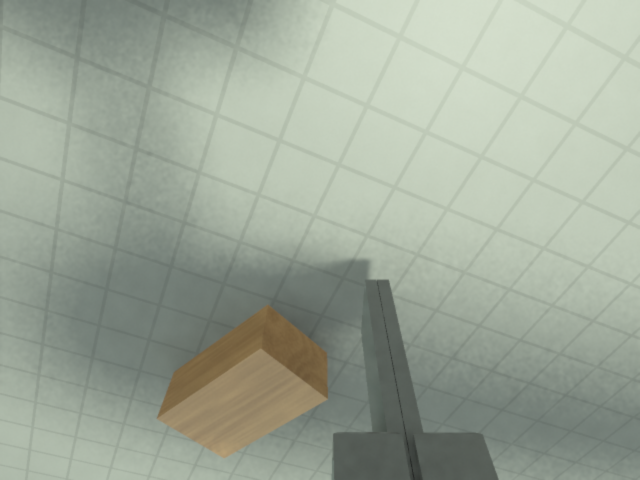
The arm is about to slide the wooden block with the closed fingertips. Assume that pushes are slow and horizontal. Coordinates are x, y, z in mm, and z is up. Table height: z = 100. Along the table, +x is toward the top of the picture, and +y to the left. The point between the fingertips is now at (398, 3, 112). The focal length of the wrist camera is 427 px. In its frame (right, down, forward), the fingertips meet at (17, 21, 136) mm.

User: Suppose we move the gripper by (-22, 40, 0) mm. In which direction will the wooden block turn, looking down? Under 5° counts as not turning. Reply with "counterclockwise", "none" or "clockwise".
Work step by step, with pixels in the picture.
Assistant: The push goes from (374, 305) to (254, 354).
In the picture, it goes mostly left.
The center of mass is at (245, 384).
The push's line passes above the center of mass.
Pushing left, above the center of mass, turns it counterclockwise.
Answer: counterclockwise
